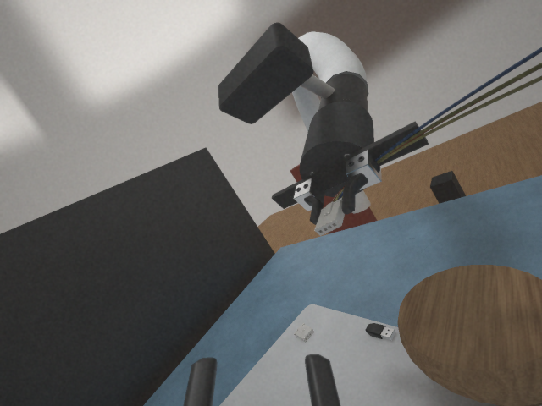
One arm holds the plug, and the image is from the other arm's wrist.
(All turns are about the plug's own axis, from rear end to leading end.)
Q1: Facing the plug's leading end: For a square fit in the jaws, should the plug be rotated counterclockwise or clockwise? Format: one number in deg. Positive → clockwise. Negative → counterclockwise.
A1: +8.4
